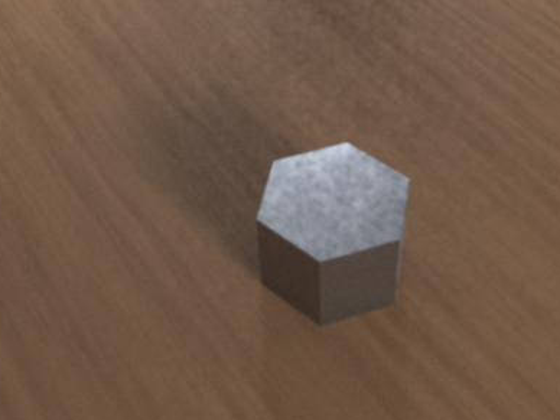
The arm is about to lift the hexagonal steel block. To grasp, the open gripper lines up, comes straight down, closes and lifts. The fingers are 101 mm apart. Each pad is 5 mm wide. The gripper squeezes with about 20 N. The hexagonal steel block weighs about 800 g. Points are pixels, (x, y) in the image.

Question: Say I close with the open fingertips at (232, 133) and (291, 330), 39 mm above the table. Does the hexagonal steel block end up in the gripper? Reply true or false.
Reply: false
